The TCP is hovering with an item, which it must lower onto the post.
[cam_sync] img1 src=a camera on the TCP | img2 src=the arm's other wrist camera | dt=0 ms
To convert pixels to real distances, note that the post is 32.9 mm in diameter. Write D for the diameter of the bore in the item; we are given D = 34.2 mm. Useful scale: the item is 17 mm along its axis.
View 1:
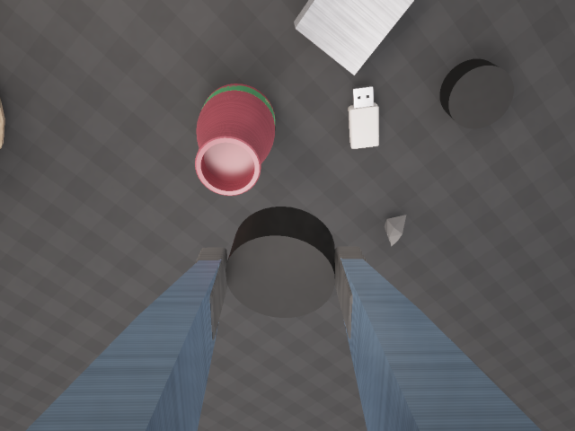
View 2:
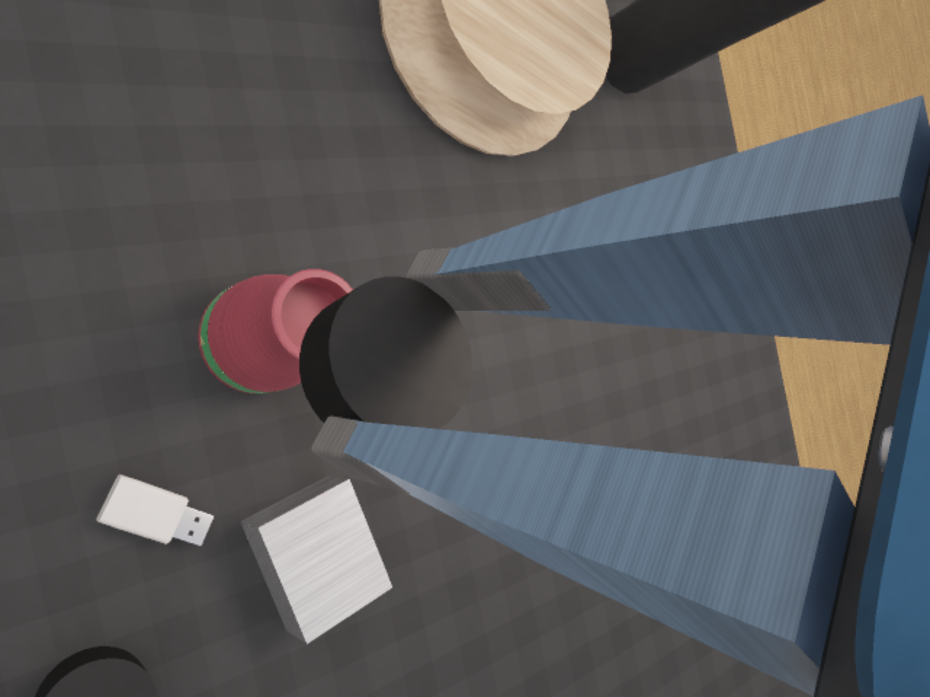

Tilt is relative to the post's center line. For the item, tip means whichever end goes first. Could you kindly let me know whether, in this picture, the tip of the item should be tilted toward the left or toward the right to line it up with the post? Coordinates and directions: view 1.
The tip should be tilted toward the left.
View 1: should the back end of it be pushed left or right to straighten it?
right
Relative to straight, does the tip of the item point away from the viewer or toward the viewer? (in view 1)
toward
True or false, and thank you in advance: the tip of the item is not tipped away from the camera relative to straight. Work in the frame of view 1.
True
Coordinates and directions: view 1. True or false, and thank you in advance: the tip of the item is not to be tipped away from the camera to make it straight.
False
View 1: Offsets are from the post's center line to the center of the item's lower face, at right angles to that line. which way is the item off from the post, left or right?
right
